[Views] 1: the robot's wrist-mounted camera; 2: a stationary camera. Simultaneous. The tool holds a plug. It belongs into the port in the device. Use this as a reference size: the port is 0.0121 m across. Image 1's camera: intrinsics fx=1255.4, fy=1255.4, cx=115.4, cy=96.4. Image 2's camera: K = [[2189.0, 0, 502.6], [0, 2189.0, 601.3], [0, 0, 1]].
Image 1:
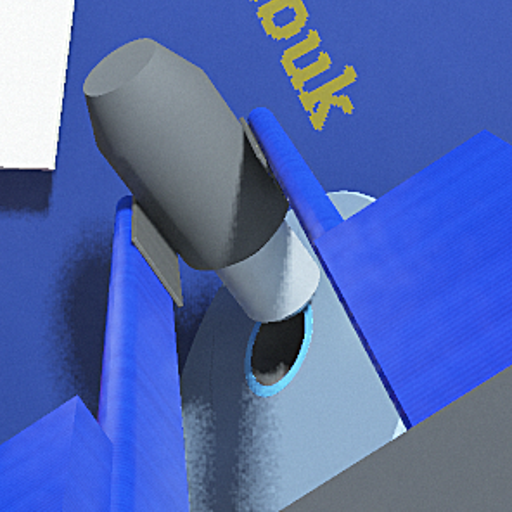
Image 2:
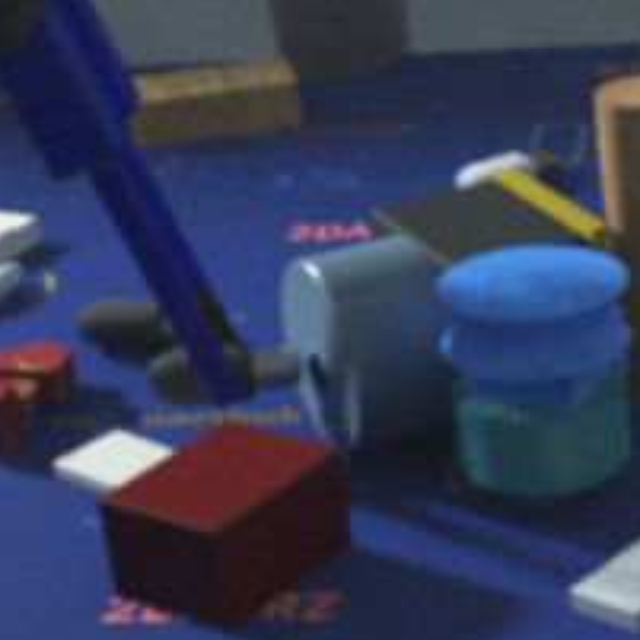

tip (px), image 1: (288, 298)
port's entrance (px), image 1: (277, 342)
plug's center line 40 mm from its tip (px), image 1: (124, 73)
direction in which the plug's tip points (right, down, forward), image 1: [0.55, 0.74, 0.40]
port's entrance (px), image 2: (318, 372)
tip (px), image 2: (300, 366)
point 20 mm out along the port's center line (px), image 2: (250, 390)
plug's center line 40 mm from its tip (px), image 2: (157, 379)
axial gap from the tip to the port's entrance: 3 mm
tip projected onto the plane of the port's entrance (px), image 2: (309, 364)
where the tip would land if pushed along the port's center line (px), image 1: (303, 304)
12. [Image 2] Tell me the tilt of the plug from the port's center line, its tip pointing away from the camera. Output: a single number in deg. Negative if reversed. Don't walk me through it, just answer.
-24
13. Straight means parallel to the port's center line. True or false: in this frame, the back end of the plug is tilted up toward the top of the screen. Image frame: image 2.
True
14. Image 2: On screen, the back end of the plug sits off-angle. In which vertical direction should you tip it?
Down
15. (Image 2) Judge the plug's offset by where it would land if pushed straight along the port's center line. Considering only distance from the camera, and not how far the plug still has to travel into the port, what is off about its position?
It is too far from the camera
